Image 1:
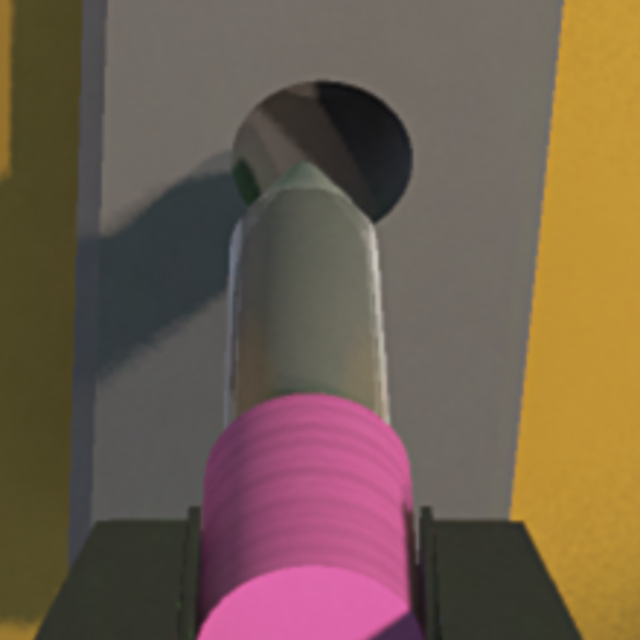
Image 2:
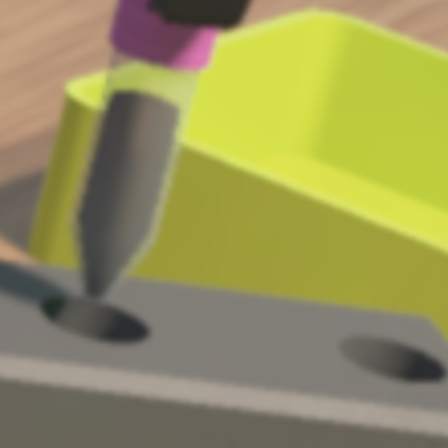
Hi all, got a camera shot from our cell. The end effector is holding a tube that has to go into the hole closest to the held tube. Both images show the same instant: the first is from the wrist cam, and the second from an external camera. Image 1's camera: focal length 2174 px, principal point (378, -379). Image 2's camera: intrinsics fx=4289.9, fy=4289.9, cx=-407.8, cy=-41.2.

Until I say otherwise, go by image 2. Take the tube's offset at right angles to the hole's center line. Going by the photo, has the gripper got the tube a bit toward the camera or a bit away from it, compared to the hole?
A bit away from the camera, 1.3 mm.

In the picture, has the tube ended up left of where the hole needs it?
Yes
